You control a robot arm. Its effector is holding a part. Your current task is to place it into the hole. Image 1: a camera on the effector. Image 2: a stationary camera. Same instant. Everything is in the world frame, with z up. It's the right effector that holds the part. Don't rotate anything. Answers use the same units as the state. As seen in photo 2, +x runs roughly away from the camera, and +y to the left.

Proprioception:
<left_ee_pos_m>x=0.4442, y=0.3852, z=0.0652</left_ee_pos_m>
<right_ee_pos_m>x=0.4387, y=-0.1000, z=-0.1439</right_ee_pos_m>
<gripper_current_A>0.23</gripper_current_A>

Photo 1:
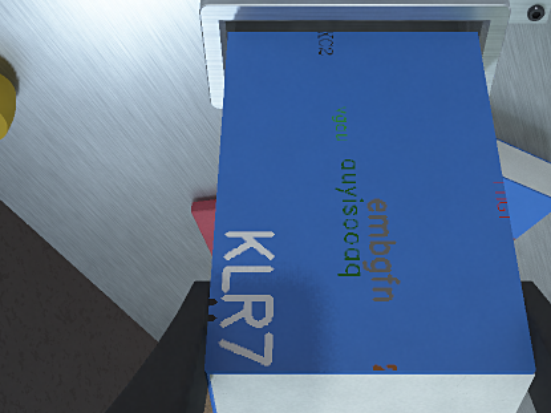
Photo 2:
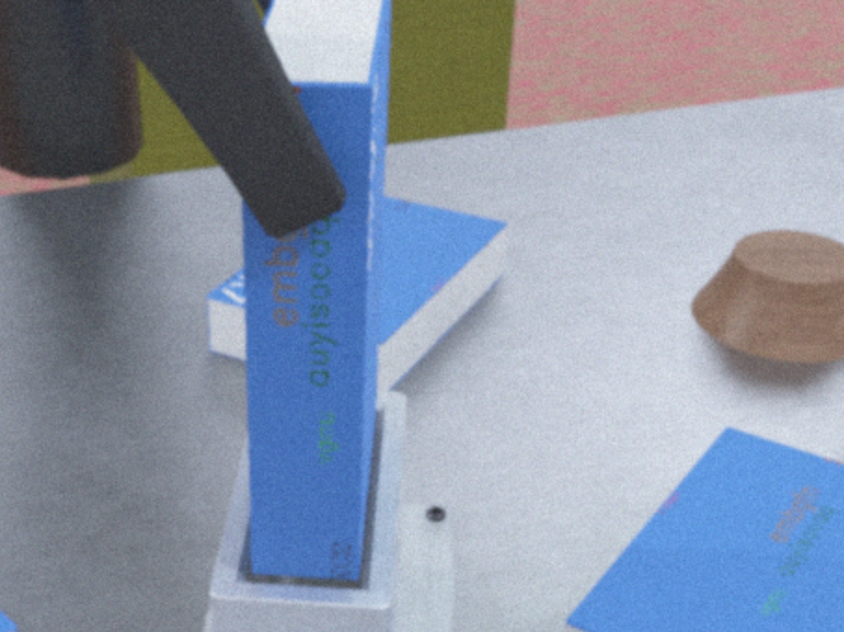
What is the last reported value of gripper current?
0.23 A
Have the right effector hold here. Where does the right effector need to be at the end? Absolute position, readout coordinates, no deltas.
x=0.4387, y=-0.1000, z=-0.1439
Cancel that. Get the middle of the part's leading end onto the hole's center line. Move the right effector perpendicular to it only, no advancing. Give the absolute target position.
x=0.4391, y=-0.0995, z=-0.1439
